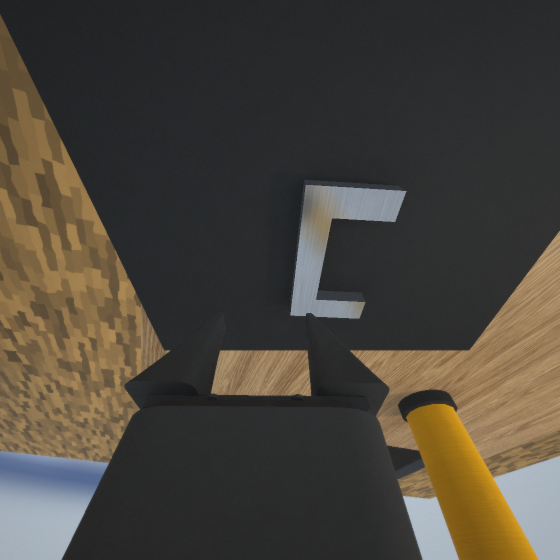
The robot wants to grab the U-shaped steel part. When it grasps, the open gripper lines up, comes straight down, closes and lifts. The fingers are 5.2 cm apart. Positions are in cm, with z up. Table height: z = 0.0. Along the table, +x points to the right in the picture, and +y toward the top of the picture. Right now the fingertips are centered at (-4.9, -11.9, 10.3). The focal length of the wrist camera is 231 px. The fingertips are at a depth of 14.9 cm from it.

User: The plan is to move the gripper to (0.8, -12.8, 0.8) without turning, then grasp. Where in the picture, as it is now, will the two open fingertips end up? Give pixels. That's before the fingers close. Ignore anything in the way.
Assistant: (302, 257) and (354, 257)

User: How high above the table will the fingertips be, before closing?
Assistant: 0.8 cm

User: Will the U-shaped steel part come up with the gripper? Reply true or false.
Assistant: false
